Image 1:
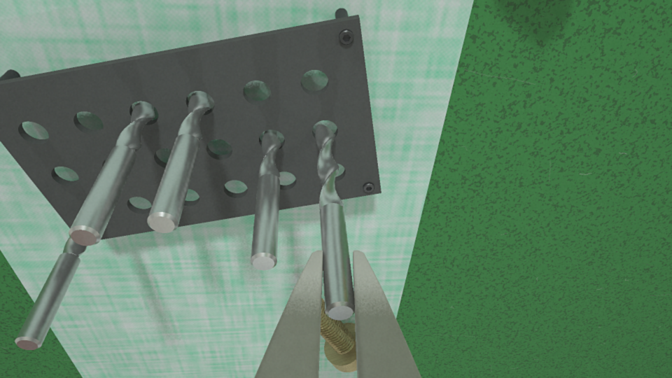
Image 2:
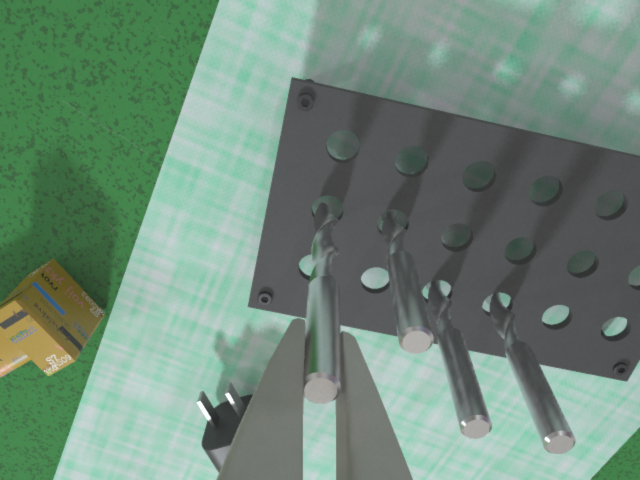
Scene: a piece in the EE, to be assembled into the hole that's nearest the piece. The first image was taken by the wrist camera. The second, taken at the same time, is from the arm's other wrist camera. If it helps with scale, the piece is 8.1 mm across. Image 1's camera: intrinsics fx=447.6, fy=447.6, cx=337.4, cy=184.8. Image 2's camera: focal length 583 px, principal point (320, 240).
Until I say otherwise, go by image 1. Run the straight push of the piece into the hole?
Yes. It's lined up and straight, so slide it straight in.
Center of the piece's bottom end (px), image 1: (324, 130)
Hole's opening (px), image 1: (324, 131)
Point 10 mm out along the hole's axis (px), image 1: (326, 145)
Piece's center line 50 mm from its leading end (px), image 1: (332, 215)
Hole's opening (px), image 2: (327, 210)
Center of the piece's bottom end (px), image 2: (326, 212)
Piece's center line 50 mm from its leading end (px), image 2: (323, 293)
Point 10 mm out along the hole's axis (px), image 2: (327, 223)
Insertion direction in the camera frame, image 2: [0.03, -0.45, 0.89]
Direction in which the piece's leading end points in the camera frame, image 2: [0.02, -0.45, 0.89]
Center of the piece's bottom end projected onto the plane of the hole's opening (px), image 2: (326, 212)
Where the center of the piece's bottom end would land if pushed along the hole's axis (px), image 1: (324, 129)

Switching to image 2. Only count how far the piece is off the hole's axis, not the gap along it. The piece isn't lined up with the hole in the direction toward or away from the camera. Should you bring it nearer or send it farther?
Nearer

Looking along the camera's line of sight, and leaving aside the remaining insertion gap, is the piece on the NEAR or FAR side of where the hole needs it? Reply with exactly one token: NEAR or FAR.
FAR
